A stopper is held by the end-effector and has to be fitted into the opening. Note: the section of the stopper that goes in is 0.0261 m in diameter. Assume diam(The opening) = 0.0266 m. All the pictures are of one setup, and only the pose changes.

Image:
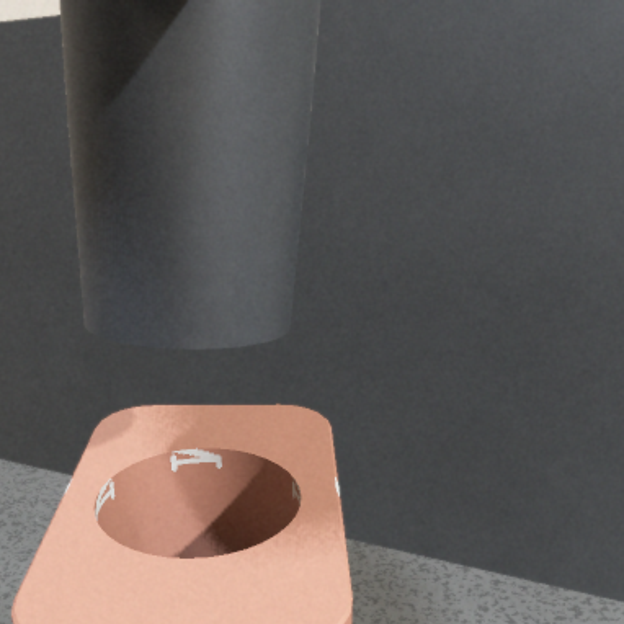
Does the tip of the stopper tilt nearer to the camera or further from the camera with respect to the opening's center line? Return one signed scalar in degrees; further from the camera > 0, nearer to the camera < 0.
-5.9
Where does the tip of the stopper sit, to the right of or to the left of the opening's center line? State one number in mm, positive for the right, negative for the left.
0.0
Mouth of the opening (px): (198, 496)

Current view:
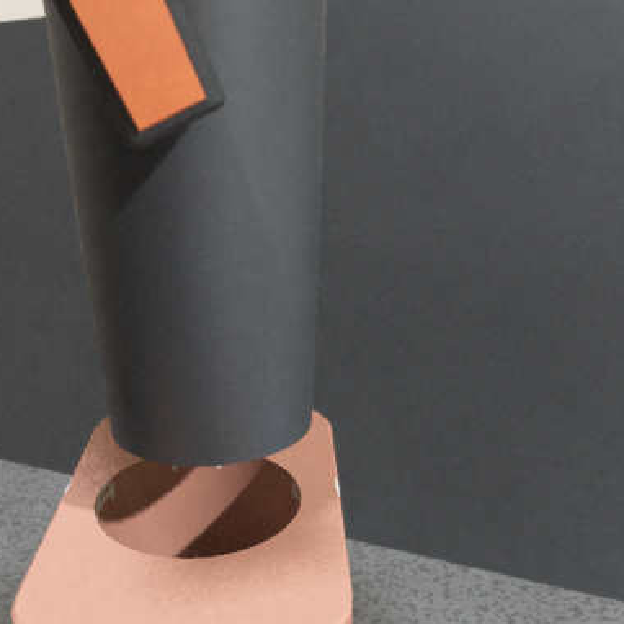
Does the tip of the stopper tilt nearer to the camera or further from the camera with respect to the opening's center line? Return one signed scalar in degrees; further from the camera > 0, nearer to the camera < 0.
-2.5
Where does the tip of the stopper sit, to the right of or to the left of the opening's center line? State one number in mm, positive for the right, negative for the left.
2.2
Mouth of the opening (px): (198, 496)

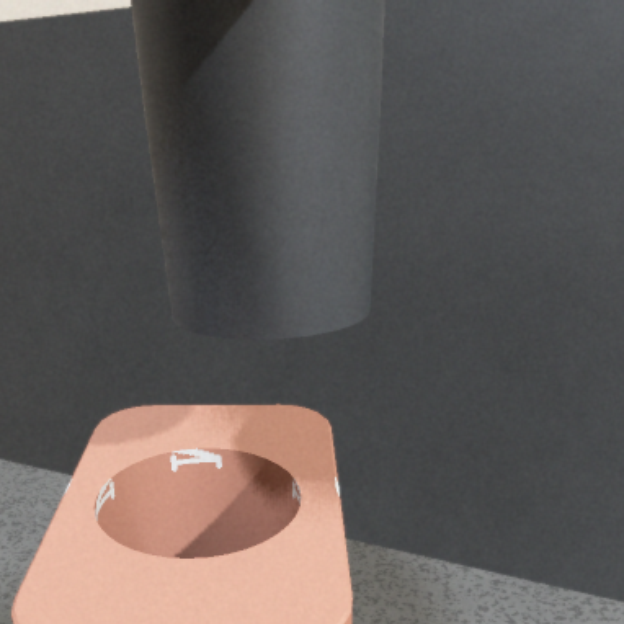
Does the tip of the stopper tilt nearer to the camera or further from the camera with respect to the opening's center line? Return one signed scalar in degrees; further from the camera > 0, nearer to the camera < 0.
-3.7
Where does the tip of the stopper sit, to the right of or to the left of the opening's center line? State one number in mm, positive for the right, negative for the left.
9.9
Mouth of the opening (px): (198, 496)

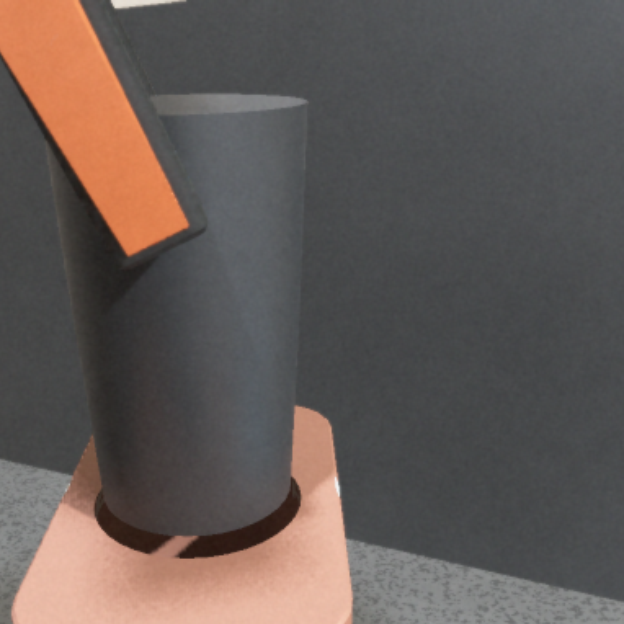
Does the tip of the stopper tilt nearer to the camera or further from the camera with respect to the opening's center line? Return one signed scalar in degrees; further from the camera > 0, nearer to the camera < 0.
0.0
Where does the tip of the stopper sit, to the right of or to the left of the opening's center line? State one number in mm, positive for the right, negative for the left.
0.0
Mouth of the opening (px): (198, 496)

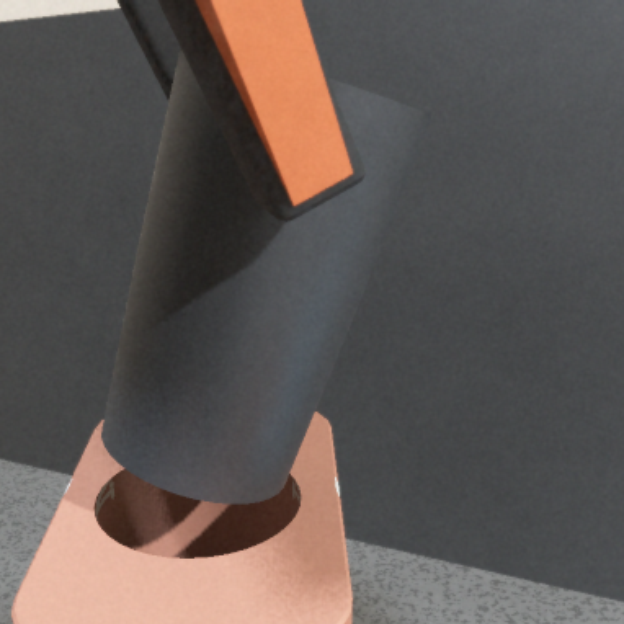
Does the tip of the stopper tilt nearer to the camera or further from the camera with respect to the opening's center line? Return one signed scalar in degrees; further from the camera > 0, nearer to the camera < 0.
-1.6
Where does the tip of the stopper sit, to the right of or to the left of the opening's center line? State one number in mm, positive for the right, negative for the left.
0.0
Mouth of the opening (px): (198, 496)
